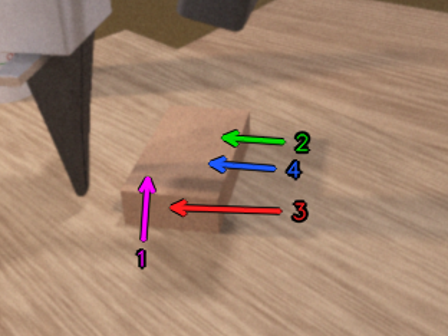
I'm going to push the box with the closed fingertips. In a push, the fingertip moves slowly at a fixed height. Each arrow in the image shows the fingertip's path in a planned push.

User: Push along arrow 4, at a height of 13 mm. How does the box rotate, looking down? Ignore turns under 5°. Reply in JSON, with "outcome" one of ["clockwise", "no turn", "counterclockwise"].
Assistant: {"outcome": "no turn"}

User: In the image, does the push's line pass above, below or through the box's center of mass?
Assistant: Through it

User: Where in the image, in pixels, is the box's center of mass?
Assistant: [191, 163]

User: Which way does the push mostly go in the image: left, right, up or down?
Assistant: left

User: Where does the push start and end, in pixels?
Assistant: From [273, 168] to [212, 163]
